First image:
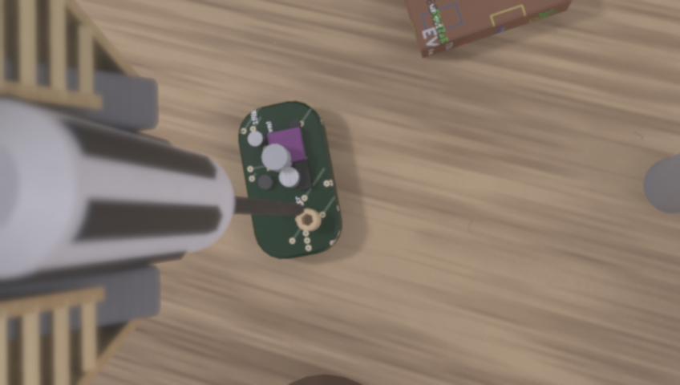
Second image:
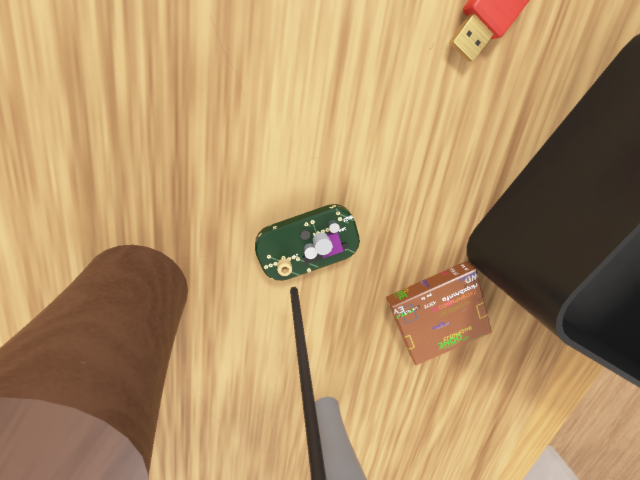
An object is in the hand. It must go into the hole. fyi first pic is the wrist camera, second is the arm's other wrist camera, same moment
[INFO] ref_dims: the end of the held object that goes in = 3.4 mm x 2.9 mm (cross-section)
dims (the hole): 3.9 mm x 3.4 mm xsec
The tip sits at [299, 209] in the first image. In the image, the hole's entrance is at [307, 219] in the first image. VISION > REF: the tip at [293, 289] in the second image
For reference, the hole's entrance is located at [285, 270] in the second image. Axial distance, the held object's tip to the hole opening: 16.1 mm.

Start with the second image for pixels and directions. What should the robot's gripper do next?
Turn the object 10 degrees counterclockwise, as seen from its tail end. Shift the object 2.4 mm left and 1.0 mm closer to the camera. Then push it straight in.
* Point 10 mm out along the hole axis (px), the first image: [300, 218]
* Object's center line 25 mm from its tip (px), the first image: [278, 208]
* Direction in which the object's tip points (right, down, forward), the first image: [0.14, 0.04, 0.99]
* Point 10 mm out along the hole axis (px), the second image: [286, 281]
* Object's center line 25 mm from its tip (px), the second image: [298, 327]
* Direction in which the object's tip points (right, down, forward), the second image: [-0.12, -0.41, 0.90]
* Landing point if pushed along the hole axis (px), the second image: [290, 271]
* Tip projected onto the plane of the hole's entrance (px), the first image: [310, 211]

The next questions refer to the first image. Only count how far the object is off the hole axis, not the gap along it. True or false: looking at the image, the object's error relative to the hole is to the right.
True

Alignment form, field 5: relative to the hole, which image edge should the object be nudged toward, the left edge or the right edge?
Left edge
